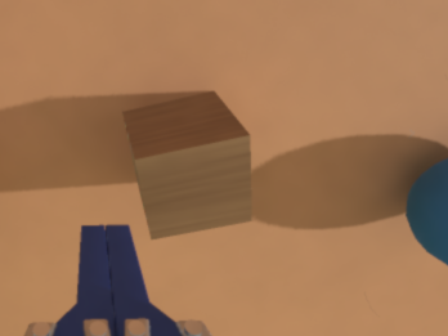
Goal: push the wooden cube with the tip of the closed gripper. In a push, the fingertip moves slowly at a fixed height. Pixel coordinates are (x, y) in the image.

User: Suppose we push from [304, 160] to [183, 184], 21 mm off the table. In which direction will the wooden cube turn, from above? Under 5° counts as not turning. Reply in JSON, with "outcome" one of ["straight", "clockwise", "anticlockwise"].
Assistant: {"outcome": "clockwise"}
